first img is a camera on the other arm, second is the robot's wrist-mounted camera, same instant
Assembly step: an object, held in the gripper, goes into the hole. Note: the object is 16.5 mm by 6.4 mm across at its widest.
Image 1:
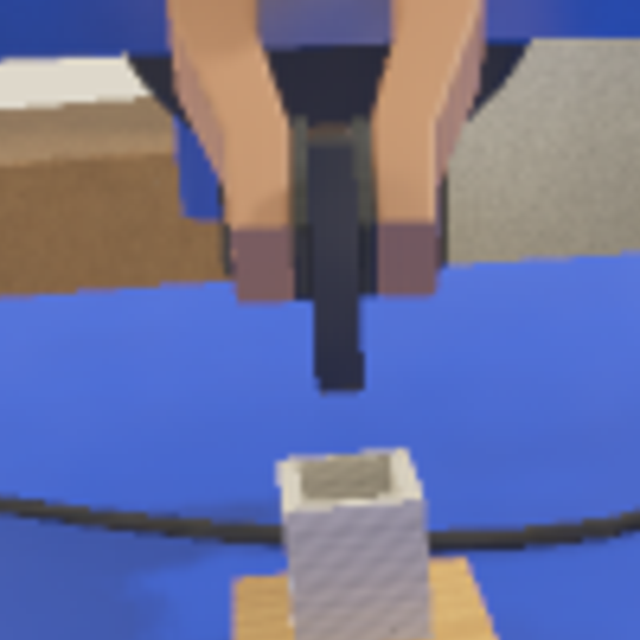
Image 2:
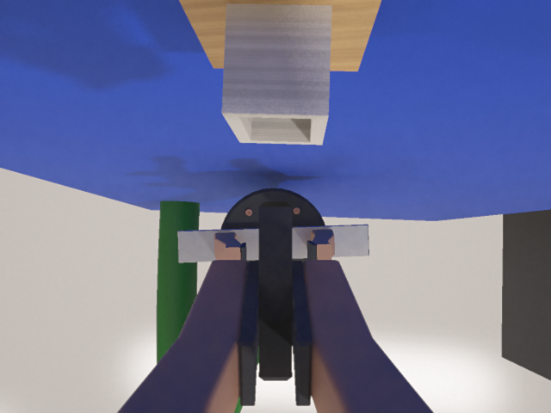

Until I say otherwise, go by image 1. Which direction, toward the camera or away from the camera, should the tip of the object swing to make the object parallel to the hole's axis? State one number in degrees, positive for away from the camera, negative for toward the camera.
0

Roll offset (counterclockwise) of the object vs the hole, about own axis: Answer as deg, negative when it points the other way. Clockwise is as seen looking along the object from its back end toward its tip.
-3

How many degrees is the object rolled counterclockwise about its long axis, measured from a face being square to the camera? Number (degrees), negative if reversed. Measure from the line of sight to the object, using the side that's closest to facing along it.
0

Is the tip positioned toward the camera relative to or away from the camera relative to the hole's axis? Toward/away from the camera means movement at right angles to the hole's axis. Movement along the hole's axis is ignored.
toward

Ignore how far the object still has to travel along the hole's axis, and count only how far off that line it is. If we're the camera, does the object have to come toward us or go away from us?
away from us

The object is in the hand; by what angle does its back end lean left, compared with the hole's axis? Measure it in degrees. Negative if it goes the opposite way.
-2

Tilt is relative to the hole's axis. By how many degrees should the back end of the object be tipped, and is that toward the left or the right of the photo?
2°, toward the left.
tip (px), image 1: (339, 383)
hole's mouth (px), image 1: (347, 478)
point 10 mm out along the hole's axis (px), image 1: (342, 408)
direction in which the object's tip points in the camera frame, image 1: [0.03, 0.97, 0.24]
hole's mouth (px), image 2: (278, 131)
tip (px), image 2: (275, 204)
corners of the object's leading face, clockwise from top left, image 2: (264, 201), (286, 201), (285, 206), (265, 206)
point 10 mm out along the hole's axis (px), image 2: (276, 180)
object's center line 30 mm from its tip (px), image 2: (275, 350)
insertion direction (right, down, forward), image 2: [0.04, -1.00, 0.06]
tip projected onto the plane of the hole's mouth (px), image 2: (278, 135)
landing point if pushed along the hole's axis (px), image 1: (348, 486)

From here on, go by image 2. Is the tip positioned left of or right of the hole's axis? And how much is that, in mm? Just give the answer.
0.0 mm

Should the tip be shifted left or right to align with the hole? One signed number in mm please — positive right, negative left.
0.0
